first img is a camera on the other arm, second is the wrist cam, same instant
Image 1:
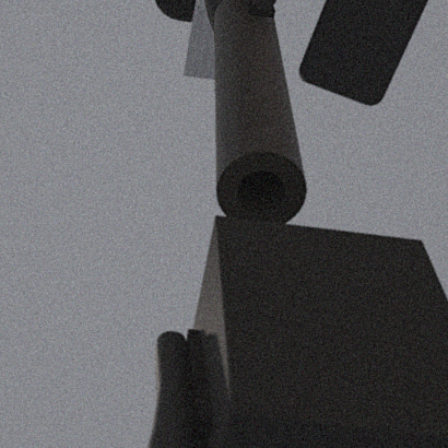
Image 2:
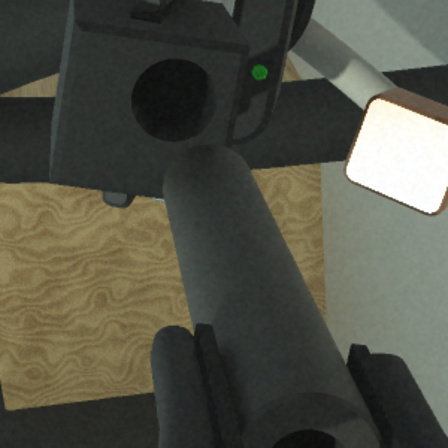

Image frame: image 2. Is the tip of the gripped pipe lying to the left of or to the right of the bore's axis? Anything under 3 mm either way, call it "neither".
neither
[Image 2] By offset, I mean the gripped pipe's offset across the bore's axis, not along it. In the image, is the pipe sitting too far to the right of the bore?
Yes
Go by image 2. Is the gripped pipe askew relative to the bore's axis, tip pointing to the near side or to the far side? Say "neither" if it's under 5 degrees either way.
neither
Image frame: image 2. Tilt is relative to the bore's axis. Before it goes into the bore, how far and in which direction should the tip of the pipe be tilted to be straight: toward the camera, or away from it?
3° toward the camera
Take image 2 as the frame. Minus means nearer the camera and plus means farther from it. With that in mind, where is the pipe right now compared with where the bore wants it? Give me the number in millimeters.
+13 mm
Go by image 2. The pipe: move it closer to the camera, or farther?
Closer
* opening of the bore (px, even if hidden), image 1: (324, 288)
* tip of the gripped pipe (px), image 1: (261, 191)
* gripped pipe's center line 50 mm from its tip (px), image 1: (251, 90)
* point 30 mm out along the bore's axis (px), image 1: (302, 200)
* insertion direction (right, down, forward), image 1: [-0.03, 0.51, -0.86]
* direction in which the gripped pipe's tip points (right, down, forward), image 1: [-0.07, 0.49, -0.87]
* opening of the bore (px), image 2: (174, 100)
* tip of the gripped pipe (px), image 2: (208, 187)
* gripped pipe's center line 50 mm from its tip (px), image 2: (242, 284)
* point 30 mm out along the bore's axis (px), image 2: (188, 144)
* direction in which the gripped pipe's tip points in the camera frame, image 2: [0.00, -0.21, 0.98]
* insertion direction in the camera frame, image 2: [-0.01, -0.26, 0.97]
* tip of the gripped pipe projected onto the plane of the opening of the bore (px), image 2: (197, 155)
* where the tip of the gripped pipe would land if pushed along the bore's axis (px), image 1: (271, 250)
